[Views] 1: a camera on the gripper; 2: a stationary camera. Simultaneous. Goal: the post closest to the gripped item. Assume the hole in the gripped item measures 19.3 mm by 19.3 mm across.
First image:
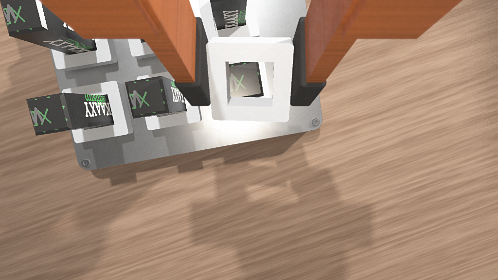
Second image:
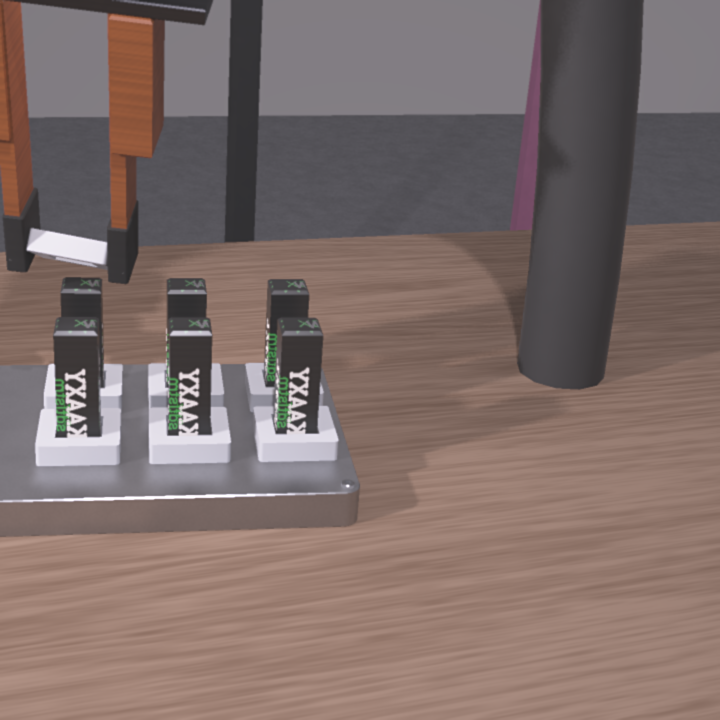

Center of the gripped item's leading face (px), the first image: [251, 76]
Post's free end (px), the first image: [243, 80]
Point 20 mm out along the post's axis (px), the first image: [244, 76]
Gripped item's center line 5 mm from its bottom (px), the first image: [250, 81]
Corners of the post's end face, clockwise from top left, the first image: [224, 67], [255, 62], [260, 93], [230, 98]
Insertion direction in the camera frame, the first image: [-0.05, -0.12, 0.99]
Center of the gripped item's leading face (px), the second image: [73, 261]
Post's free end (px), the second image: [81, 283]
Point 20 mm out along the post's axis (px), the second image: [80, 240]
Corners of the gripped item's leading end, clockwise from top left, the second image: [25, 249], [105, 264], [117, 271], [42, 257]
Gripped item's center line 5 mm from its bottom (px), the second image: [75, 250]
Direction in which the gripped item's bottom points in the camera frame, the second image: [-0.18, 0.98, -0.02]
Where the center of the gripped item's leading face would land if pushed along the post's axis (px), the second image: [73, 283]
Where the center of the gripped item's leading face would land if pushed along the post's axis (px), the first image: [250, 79]
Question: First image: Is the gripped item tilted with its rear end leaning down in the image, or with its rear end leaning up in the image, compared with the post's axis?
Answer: Down
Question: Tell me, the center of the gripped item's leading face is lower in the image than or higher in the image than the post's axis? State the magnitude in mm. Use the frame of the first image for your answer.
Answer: Higher, 1 mm
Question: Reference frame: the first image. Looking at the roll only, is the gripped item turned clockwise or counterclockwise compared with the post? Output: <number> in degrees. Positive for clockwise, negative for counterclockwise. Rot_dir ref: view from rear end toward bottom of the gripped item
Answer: +9.7
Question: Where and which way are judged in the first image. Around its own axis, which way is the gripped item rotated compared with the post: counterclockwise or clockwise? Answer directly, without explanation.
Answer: Clockwise
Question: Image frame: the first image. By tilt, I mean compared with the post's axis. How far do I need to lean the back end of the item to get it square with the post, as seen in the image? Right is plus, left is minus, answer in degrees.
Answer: 6.6°
